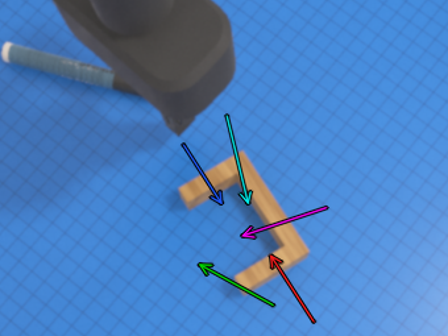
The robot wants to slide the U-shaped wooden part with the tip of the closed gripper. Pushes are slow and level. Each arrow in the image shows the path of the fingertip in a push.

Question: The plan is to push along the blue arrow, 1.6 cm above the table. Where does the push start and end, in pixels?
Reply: From (183, 144) to (221, 203)

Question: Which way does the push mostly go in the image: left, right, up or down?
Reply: down

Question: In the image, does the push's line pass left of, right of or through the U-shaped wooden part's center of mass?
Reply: Left of it

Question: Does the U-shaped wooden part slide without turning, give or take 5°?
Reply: No
